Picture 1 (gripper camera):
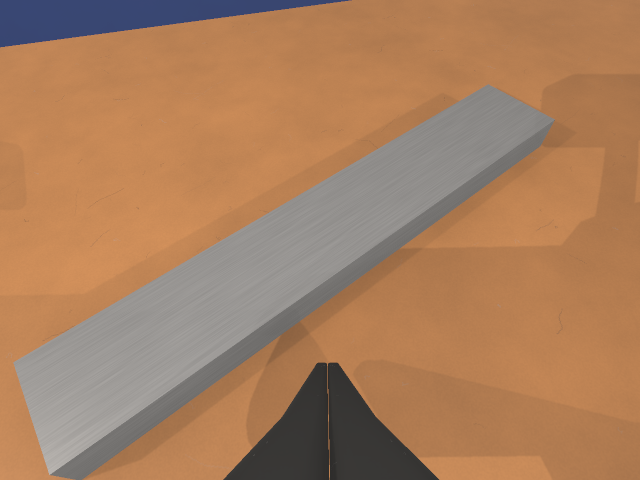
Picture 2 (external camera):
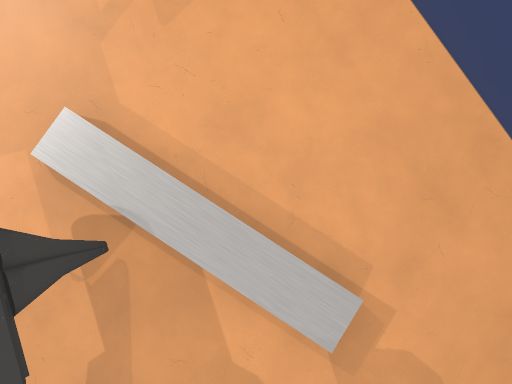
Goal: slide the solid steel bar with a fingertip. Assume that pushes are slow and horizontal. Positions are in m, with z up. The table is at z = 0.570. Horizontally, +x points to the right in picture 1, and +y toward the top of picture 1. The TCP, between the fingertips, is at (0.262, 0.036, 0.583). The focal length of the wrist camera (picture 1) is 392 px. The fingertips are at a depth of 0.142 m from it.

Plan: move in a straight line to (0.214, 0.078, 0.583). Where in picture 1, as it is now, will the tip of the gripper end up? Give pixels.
(212, 269)

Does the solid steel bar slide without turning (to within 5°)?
No
